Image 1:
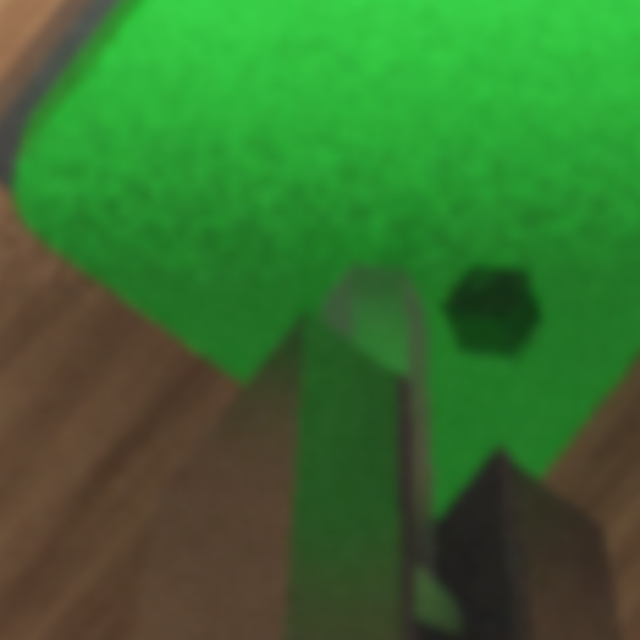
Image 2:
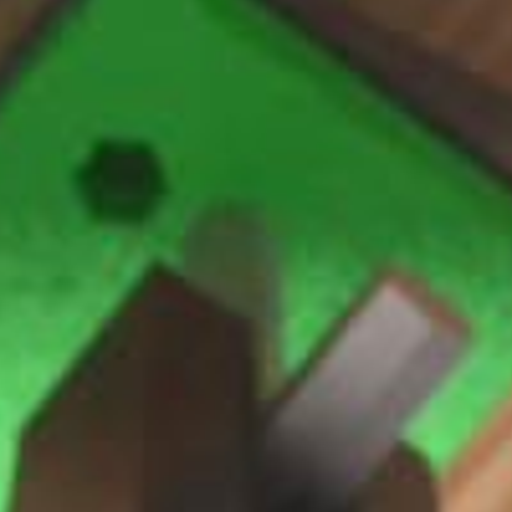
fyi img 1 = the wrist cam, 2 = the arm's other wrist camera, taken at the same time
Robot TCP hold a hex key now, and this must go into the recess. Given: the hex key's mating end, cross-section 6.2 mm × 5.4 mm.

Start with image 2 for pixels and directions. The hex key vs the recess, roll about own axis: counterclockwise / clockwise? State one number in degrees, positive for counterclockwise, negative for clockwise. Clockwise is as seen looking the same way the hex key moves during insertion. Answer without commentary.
0
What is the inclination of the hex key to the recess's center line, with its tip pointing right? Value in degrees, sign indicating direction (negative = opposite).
-2
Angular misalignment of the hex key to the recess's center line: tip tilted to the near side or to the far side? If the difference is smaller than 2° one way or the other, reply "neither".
neither
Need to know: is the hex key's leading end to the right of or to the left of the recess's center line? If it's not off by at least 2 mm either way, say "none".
Right
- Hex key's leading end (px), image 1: (373, 306)
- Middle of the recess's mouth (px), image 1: (492, 314)
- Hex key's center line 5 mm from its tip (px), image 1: (373, 335)
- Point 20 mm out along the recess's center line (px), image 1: (518, 436)
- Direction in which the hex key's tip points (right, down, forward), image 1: [0.00, -0.17, 0.98]
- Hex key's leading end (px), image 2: (231, 238)
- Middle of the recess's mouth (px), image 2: (121, 183)
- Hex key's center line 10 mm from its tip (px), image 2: (231, 293)
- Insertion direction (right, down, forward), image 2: [0.04, -0.18, 0.98]
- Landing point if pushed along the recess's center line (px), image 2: (233, 215)
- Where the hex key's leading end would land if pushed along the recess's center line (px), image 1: (371, 282)
